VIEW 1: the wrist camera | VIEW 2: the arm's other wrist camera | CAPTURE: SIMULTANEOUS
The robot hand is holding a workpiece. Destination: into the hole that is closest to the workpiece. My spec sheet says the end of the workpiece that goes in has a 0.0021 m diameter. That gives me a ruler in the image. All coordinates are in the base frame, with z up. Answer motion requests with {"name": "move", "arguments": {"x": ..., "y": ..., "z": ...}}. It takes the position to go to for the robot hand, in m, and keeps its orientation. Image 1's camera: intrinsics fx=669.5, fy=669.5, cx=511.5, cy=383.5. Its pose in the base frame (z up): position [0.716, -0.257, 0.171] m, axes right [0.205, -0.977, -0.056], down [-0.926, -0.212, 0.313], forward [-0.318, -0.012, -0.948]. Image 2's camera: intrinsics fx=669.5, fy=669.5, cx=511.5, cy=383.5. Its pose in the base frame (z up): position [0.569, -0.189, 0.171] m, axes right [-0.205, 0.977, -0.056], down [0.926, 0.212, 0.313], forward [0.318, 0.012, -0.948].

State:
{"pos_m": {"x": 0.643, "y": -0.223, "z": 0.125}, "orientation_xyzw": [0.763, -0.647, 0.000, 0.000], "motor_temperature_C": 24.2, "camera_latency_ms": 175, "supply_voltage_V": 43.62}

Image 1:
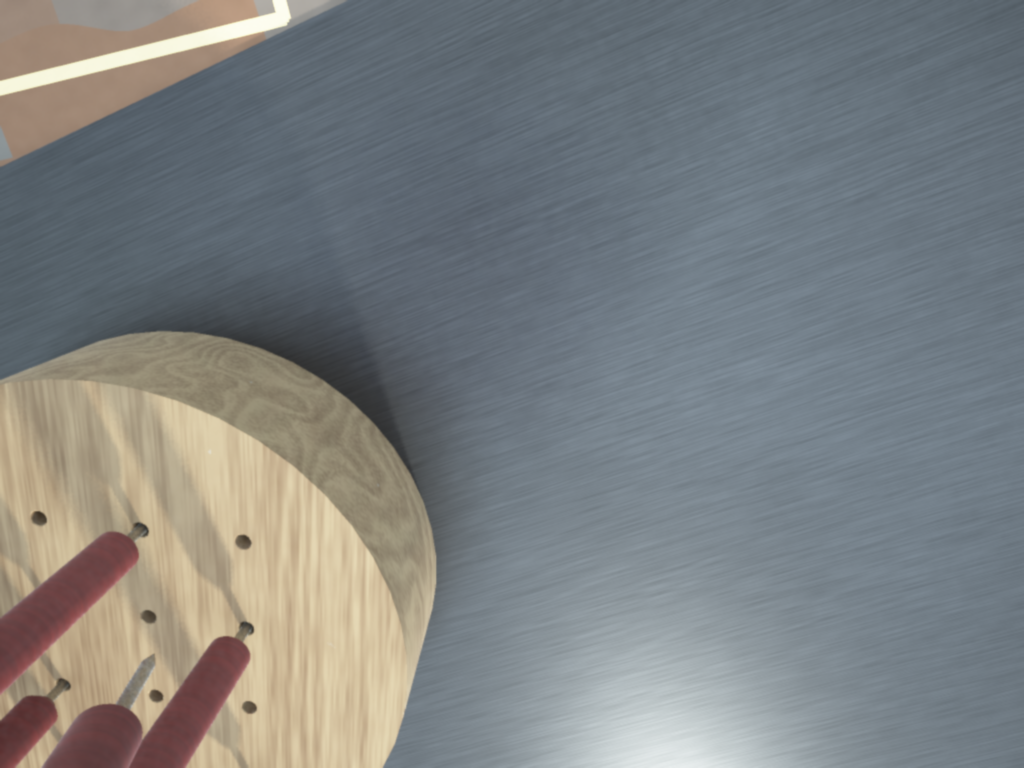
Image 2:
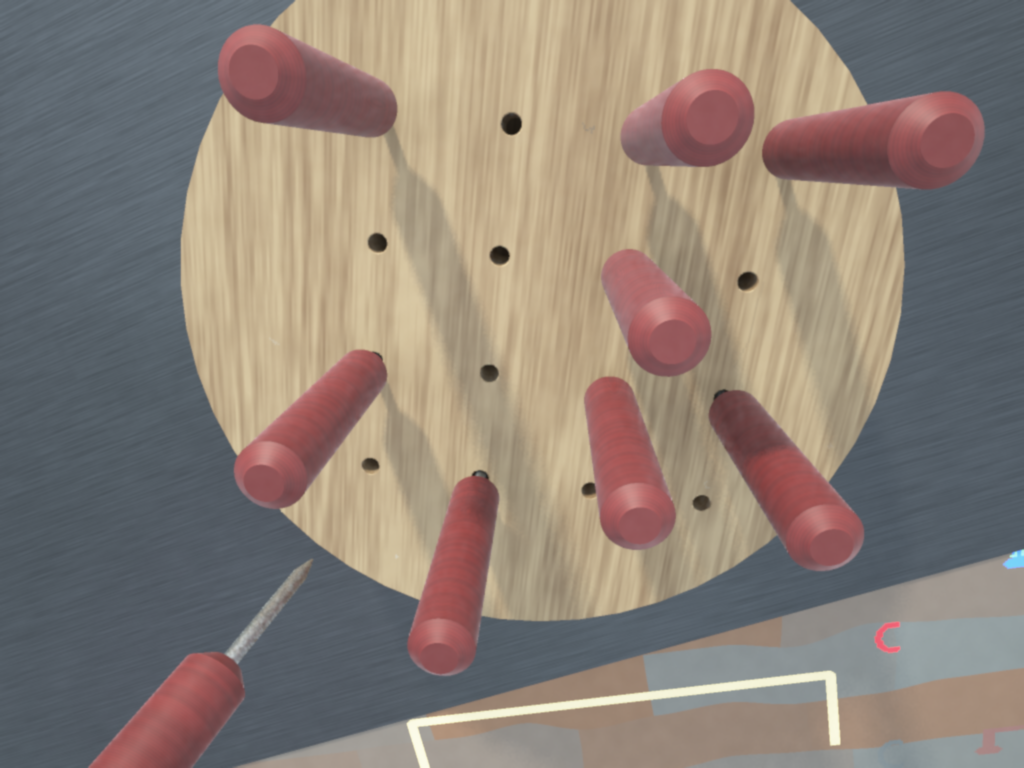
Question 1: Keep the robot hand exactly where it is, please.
{"name": "move", "arguments": {"x": 0.643, "y": -0.223, "z": 0.125}}

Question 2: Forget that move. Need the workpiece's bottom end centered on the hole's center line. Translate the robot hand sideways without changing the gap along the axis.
{"name": "move", "arguments": {"x": 0.643, "y": -0.223, "z": 0.125}}

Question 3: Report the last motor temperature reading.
24.2 C
